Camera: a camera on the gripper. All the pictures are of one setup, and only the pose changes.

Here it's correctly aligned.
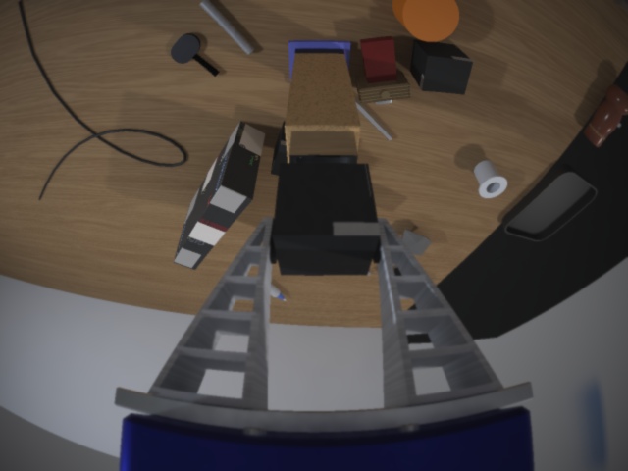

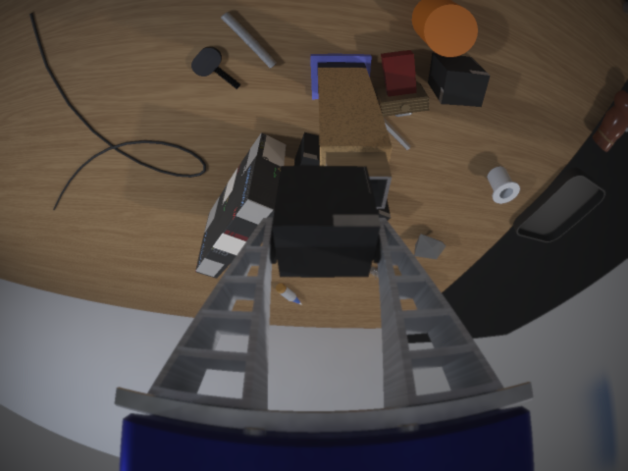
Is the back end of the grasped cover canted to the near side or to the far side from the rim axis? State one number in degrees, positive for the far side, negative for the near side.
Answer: -9
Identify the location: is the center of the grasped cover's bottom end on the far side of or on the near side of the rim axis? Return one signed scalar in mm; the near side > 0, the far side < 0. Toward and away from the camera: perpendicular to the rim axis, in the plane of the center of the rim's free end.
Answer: +8.9
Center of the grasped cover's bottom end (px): (323, 192)

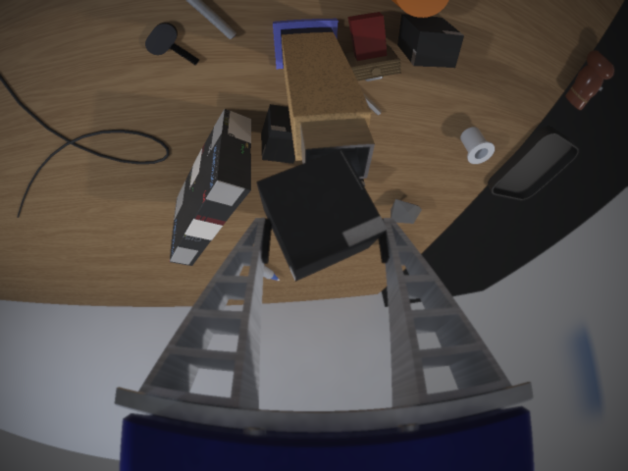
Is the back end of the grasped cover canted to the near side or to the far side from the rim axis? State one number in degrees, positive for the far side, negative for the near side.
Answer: +16
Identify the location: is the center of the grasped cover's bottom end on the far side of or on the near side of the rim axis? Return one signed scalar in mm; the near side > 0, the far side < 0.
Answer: +3.8
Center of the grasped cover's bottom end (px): (299, 181)

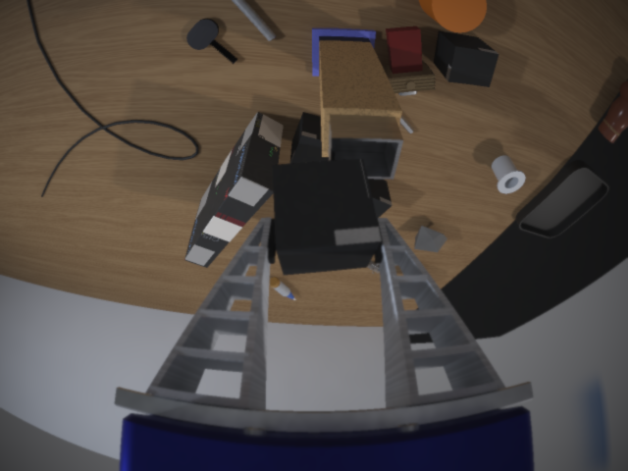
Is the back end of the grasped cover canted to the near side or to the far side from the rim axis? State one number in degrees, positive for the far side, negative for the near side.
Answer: +11
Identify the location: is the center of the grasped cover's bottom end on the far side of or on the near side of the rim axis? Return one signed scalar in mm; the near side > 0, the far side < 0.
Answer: -4.7
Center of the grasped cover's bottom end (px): (317, 181)

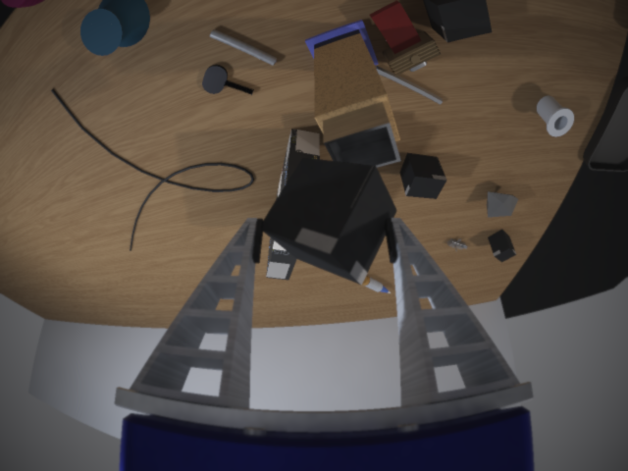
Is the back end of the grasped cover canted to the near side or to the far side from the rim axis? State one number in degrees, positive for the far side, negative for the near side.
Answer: +12
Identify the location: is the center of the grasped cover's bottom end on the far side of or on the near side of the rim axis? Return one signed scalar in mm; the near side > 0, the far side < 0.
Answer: -2.8
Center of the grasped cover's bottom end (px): (350, 183)

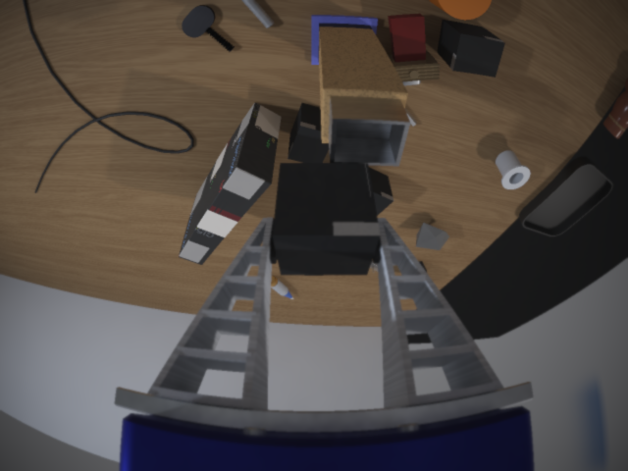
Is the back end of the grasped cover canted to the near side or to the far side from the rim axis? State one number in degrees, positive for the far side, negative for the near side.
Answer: 0
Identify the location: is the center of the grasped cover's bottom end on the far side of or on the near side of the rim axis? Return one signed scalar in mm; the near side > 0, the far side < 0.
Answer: -18.8
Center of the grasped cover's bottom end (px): (323, 186)

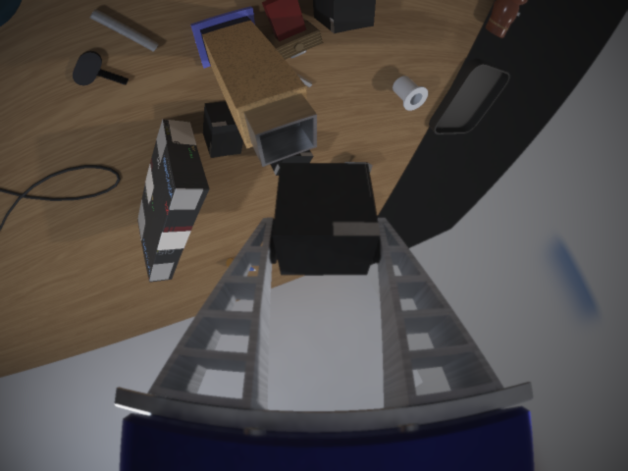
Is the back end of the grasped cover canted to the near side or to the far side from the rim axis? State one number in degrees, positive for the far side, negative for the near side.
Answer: -17
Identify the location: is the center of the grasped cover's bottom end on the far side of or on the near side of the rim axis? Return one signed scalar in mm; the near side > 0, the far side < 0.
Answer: -5.2
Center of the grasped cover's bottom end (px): (323, 186)

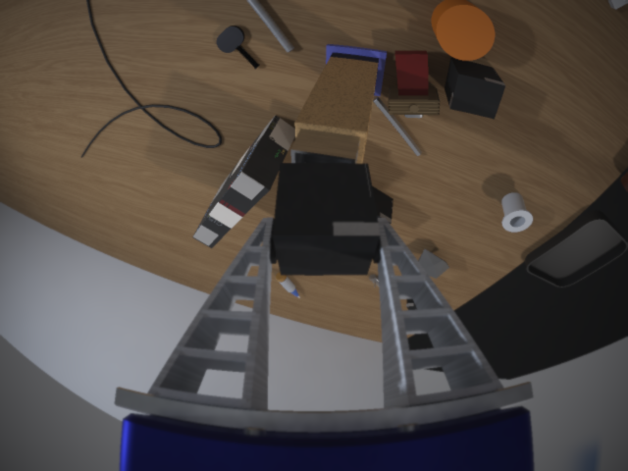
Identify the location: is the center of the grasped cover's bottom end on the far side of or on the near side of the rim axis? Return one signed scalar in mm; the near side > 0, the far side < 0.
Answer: +3.4
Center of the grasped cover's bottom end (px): (323, 186)
